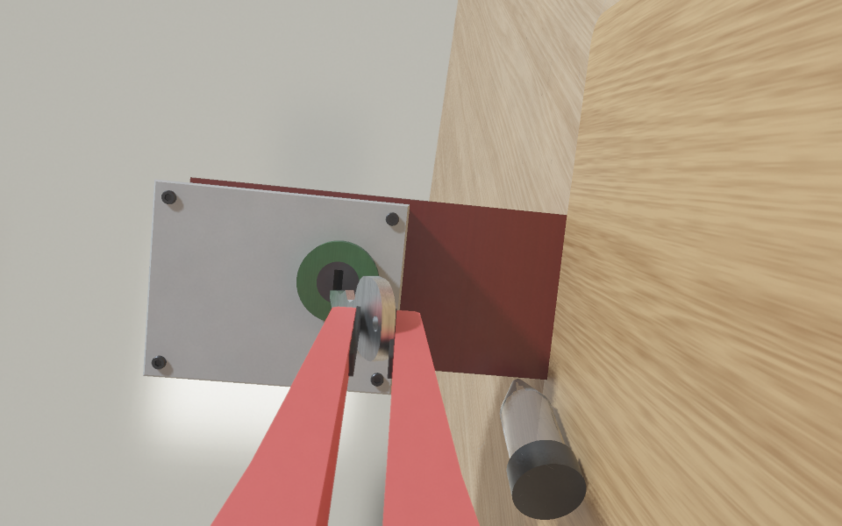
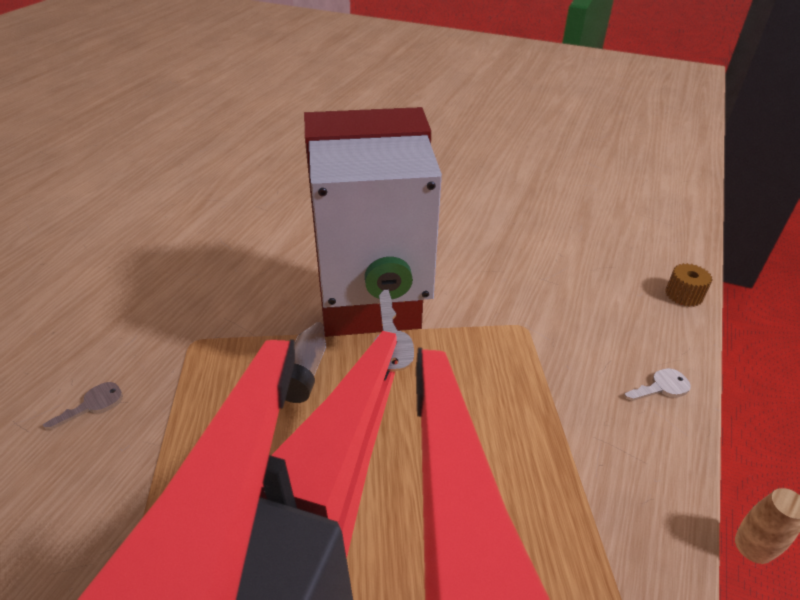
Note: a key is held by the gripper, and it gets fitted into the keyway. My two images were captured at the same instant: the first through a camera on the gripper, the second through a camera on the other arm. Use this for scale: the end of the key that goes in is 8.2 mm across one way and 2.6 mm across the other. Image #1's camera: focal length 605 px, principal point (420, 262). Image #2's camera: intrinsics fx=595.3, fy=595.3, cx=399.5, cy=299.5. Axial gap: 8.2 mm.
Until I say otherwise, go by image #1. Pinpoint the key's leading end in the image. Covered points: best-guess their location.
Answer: (333, 294)
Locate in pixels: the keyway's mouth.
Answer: (337, 282)
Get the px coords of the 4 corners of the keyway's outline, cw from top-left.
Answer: (334, 269), (343, 270), (341, 295), (332, 295)
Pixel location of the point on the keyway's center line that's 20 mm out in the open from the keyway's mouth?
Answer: (333, 291)
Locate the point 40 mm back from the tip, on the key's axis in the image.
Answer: (377, 320)
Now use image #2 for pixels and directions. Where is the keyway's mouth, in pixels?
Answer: (389, 281)
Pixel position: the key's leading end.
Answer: (386, 290)
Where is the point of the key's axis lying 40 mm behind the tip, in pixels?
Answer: (394, 356)
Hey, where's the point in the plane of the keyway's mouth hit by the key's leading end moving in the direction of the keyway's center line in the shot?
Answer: (384, 281)
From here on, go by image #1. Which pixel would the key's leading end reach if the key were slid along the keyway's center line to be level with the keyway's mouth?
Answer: (335, 290)
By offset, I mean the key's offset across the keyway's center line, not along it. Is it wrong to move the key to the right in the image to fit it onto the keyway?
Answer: No
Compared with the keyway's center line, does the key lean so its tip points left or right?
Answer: Left
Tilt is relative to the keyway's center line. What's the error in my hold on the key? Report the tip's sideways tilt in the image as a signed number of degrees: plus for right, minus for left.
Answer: -21°
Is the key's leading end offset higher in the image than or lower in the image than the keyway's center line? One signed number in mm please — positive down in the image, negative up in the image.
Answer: +2.6
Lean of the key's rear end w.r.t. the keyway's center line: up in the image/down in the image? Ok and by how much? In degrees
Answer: Down, 2 degrees
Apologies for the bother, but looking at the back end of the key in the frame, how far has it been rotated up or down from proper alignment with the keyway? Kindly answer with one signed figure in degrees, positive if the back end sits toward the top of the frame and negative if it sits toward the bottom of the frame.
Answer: -2°
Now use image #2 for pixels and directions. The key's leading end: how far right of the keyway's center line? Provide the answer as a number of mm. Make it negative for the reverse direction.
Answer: -2.6
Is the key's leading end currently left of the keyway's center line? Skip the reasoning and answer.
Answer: Yes
